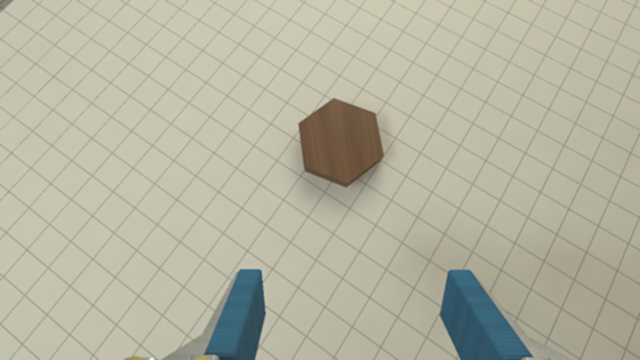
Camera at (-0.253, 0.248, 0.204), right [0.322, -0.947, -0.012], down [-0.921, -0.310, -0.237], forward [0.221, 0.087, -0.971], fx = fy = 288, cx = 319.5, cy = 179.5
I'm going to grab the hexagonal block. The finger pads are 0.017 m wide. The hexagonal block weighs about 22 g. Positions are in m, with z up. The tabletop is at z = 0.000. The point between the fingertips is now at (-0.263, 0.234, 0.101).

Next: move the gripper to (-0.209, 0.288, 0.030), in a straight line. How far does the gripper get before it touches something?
All the way

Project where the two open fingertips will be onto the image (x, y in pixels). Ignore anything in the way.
(239, 162) and (333, 162)

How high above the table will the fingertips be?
0.030 m

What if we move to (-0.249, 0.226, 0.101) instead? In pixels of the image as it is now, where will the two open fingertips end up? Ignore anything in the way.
(299, 258) and (474, 259)

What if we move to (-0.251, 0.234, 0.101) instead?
(277, 257) and (451, 257)

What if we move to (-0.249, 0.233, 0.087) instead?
(287, 253) and (440, 254)

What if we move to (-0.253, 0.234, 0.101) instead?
(275, 262) and (449, 262)

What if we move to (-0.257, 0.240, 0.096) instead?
(258, 269) and (425, 270)

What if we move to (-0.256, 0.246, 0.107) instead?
(234, 260) and (420, 261)
